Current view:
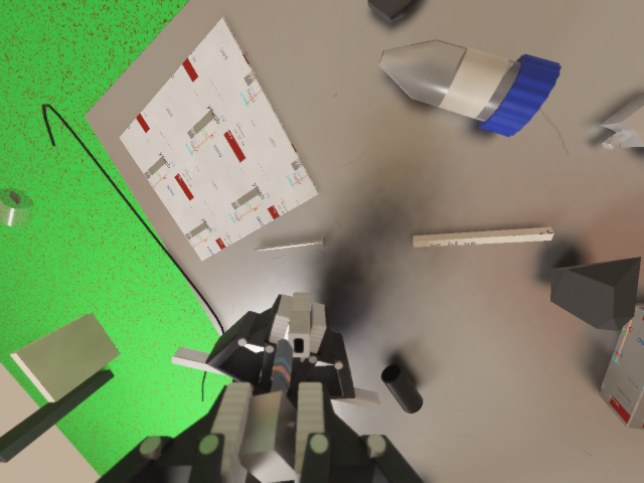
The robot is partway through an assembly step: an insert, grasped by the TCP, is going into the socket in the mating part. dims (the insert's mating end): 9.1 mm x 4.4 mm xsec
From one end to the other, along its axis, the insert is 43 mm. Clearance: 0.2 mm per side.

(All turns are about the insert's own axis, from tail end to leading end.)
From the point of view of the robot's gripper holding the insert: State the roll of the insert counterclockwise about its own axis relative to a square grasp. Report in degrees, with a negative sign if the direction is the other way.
+21
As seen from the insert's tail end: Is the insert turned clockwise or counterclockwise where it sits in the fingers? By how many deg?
counterclockwise, 21 deg
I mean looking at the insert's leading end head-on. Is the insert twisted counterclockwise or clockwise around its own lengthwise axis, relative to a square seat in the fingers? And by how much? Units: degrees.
clockwise, 21 deg
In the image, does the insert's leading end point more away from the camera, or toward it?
away
